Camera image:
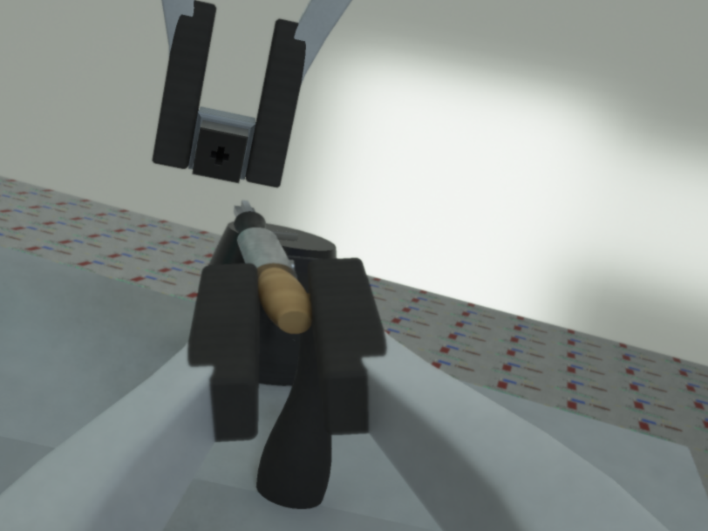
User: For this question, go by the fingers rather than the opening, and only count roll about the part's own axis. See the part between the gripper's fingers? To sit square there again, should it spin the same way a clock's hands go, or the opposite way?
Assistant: It should spin the opposite way to a clock's hands, by 12°.
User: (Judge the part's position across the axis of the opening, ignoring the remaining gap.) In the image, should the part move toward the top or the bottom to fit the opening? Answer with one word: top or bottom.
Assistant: top
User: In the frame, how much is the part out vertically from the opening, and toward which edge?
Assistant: 6 mm, toward the bottom edge
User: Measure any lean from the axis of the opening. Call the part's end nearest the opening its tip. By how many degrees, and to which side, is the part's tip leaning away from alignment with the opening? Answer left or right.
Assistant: 7 degrees, left
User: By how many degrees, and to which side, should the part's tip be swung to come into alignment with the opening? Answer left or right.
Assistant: 7 degrees, right
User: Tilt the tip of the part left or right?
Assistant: Right
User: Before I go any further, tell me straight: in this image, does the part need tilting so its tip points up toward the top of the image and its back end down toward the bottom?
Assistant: No
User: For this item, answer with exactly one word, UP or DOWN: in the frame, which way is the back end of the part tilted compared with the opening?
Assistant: DOWN
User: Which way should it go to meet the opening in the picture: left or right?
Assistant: Left
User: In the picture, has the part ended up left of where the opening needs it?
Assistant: No
